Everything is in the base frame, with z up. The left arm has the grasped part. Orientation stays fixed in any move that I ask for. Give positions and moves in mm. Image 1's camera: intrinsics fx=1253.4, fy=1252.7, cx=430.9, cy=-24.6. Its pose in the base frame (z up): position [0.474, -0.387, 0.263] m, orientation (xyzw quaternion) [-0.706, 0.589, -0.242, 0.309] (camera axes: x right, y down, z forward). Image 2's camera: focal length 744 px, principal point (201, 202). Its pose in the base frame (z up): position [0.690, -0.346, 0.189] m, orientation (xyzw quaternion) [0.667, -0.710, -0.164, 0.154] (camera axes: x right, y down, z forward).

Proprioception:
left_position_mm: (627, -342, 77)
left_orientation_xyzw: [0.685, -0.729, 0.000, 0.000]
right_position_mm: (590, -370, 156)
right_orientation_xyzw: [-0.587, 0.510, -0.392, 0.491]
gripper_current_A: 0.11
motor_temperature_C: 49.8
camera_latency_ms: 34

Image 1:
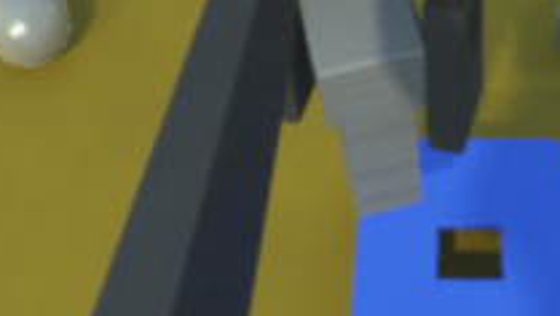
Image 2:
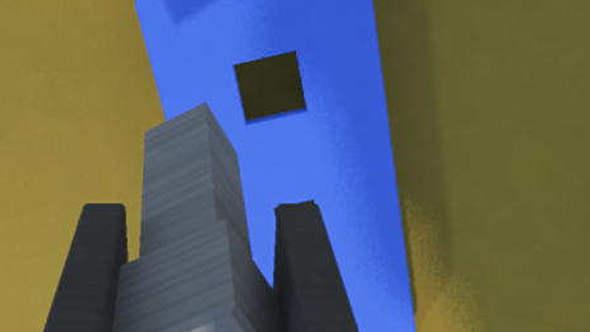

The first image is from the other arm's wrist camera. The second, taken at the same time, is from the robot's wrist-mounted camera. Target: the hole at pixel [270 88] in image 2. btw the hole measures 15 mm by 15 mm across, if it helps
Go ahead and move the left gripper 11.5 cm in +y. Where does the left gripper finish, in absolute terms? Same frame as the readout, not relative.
(627, -227, 77)
